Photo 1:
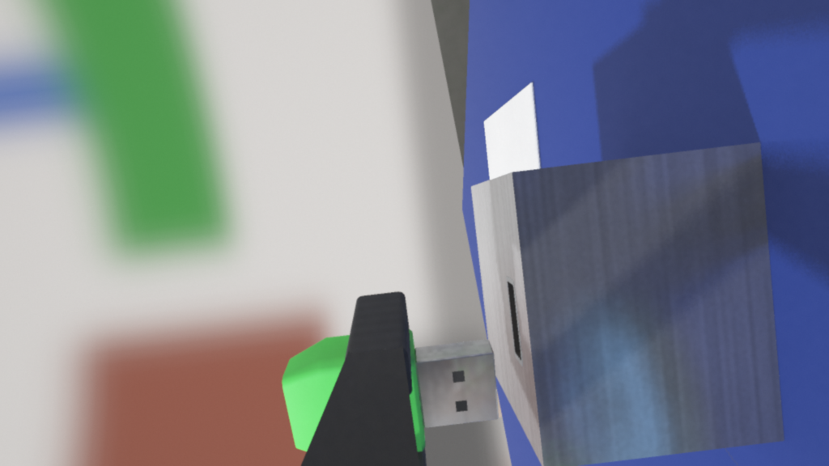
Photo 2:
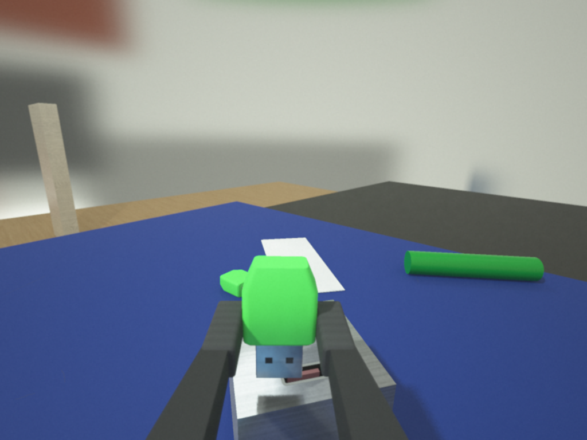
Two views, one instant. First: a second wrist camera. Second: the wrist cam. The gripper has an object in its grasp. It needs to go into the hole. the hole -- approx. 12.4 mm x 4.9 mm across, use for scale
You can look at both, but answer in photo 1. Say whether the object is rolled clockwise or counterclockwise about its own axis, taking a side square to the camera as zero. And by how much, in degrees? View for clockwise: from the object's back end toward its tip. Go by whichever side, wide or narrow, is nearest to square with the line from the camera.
clockwise, 34°
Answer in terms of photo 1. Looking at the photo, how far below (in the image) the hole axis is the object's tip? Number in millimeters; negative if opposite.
9
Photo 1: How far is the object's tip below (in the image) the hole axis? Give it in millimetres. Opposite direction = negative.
9
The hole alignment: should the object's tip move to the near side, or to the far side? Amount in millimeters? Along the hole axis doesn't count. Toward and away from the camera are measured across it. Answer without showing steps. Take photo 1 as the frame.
0 mm
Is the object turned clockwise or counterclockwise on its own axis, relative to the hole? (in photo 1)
clockwise
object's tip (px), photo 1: (493, 378)
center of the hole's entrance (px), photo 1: (514, 320)
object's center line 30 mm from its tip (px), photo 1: (306, 401)
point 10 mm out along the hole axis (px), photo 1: (454, 327)
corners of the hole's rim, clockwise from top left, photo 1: (507, 280), (513, 285), (521, 361), (515, 352)
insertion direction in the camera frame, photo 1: [0.99, -0.12, 0.00]
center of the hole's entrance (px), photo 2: (304, 373)
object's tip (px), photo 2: (279, 372)
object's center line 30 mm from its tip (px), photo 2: (280, 269)
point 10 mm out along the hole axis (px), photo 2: (305, 343)
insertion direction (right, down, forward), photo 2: [-0.02, 0.96, 0.28]
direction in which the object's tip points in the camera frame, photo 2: [-0.02, 0.96, 0.28]
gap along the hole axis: 5 mm
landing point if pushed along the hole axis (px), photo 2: (278, 386)
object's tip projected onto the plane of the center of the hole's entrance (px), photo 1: (524, 375)
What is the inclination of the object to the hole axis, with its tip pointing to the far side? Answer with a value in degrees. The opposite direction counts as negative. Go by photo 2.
0
